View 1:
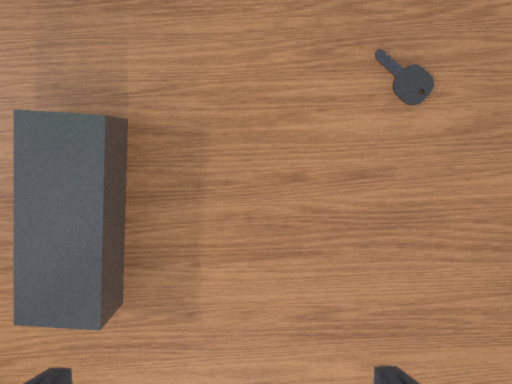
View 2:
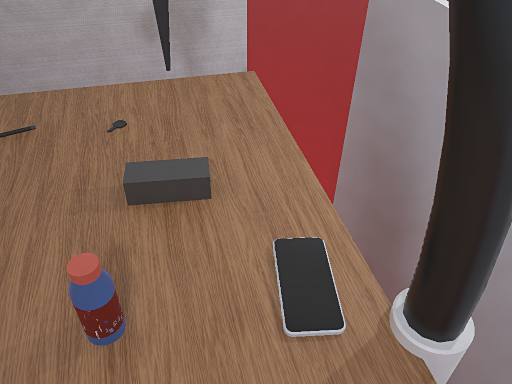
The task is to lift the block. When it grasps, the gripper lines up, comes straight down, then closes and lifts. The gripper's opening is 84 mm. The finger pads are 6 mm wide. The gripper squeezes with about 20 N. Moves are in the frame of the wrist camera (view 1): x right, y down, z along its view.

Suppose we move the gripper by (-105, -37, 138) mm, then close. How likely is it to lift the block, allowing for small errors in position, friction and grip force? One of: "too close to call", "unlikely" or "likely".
likely

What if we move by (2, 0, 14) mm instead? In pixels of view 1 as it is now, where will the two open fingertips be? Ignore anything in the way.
(97, 358) and (366, 356)

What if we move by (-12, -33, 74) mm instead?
(114, 233) and (301, 232)
